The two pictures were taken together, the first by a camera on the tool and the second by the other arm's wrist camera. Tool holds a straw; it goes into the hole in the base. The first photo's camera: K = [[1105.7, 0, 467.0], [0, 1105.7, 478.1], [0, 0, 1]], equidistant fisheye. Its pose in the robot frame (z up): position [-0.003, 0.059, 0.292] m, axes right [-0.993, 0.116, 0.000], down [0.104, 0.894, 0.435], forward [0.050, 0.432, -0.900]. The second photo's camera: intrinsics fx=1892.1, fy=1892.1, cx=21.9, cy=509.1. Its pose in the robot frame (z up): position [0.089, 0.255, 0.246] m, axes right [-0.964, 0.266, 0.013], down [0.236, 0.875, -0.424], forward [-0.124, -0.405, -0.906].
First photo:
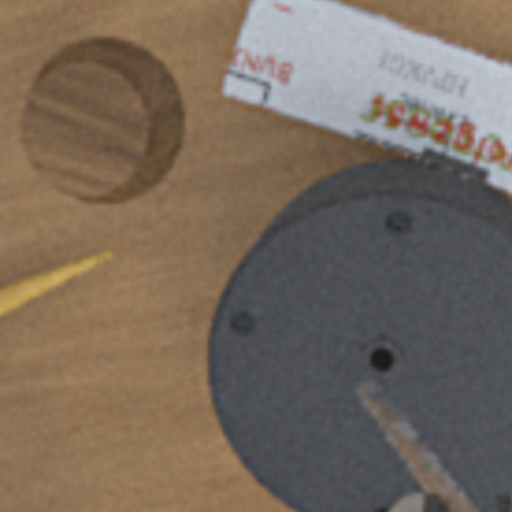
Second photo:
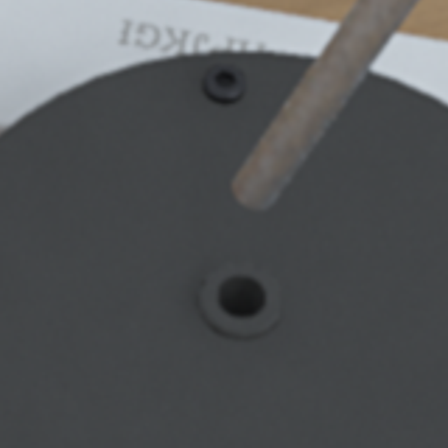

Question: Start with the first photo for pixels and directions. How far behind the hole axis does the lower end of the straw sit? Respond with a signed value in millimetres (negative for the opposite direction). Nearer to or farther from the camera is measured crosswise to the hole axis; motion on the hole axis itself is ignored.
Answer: -0.4
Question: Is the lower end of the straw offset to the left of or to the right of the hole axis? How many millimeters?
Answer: Left, 1.3 mm
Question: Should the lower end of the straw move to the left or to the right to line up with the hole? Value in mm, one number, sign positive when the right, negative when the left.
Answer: 1.3
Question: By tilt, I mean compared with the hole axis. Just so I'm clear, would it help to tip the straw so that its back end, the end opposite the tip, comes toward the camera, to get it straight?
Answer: No
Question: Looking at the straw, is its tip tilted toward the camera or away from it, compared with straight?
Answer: away
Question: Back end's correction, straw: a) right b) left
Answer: b
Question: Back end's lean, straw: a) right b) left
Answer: a
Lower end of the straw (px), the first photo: [369, 390]
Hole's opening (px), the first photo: [381, 359]
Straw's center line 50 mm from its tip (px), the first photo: [435, 481]
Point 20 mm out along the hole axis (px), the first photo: [375, 390]
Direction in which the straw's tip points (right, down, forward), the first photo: [-0.32, -0.39, 0.86]
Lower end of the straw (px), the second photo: [253, 191]
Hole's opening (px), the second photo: [241, 296]
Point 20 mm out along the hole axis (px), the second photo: [262, 205]
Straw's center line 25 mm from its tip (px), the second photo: [355, 45]
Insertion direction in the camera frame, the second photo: [-0.01, 0.42, 0.91]
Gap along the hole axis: 22.0 mm
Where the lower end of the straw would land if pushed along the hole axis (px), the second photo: [231, 293]
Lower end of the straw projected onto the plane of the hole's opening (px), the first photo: [376, 357]
